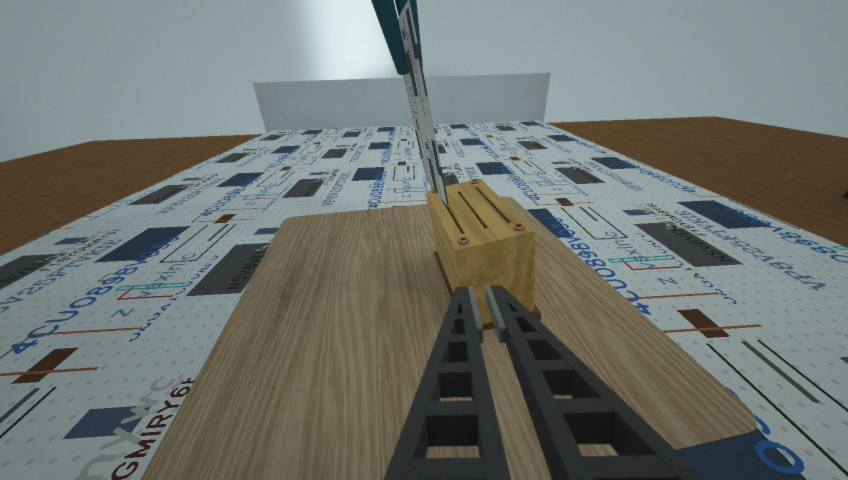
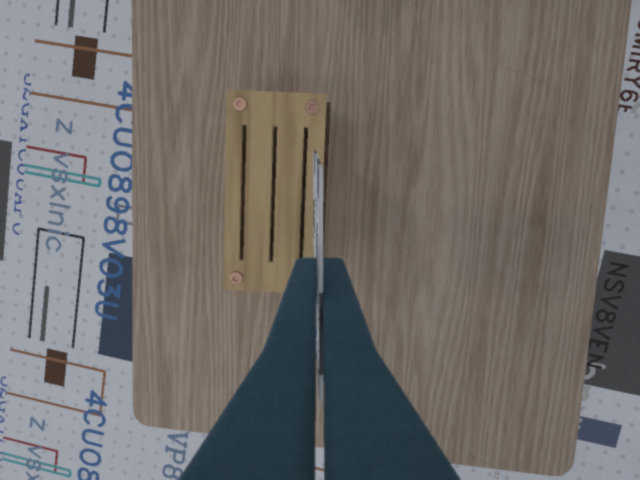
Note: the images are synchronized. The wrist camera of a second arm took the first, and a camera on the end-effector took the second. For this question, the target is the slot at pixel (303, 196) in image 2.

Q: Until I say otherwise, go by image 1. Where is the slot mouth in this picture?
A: (450,211)
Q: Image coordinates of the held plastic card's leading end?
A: (435,191)
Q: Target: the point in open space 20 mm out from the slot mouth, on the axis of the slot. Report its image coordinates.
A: (445,179)
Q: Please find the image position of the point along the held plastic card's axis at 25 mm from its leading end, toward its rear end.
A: (427,148)
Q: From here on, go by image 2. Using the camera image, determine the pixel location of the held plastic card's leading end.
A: (314,221)
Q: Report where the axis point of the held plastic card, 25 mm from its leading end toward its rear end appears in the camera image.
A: (316,234)
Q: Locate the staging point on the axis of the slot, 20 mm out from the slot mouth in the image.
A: (301,200)
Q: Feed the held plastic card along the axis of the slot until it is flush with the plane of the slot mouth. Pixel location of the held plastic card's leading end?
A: (315,218)
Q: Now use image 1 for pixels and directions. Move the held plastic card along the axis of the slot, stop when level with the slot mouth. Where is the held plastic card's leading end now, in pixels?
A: (438,207)
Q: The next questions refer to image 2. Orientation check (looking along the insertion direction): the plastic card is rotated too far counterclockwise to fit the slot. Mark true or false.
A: True
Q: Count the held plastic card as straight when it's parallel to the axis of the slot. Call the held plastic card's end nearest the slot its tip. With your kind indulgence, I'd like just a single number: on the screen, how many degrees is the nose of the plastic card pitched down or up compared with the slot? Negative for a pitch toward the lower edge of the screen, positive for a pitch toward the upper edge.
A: +3.6°
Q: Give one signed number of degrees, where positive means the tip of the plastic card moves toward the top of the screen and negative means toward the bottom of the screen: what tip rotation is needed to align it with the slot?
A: -3.6
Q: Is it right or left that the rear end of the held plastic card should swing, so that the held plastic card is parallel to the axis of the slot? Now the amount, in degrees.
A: 1.4° left
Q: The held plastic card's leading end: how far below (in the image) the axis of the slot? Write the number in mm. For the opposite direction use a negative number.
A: 8.8
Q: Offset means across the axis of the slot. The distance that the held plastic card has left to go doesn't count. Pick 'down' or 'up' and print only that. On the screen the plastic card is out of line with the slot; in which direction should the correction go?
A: up
